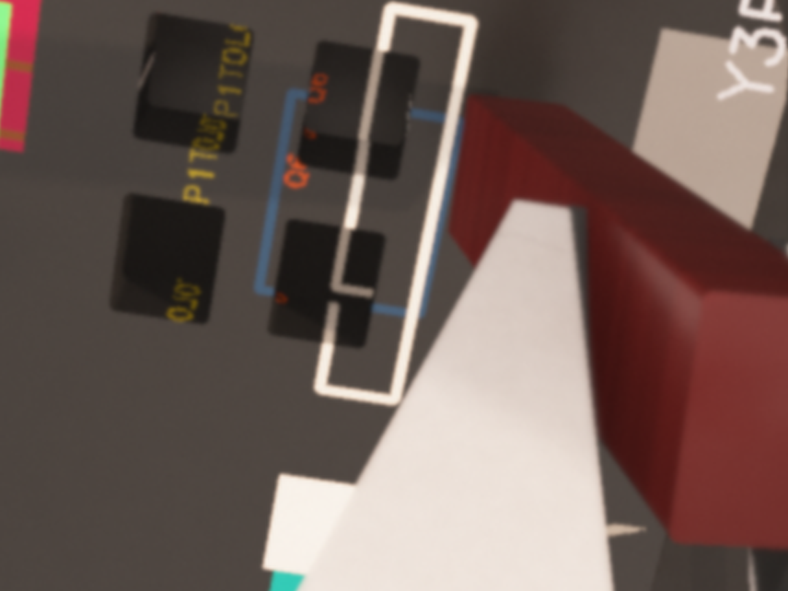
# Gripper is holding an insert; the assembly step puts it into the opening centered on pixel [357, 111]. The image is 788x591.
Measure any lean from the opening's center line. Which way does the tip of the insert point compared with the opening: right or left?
Left
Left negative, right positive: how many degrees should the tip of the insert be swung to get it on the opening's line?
11°
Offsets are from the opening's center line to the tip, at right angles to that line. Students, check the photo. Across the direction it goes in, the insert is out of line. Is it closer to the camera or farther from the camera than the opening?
Farther
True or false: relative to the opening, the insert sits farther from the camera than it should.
True
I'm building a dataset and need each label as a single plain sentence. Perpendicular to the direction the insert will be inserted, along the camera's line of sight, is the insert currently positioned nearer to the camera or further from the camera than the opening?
It is positioned further from the camera.
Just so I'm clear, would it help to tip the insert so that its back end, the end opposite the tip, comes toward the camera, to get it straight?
No
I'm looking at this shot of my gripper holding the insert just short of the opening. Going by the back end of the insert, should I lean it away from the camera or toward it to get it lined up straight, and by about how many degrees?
Away from the camera, 18°
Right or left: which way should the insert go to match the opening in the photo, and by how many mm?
Left, 15.1 mm
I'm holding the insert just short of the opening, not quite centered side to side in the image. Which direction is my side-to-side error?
Rightward.
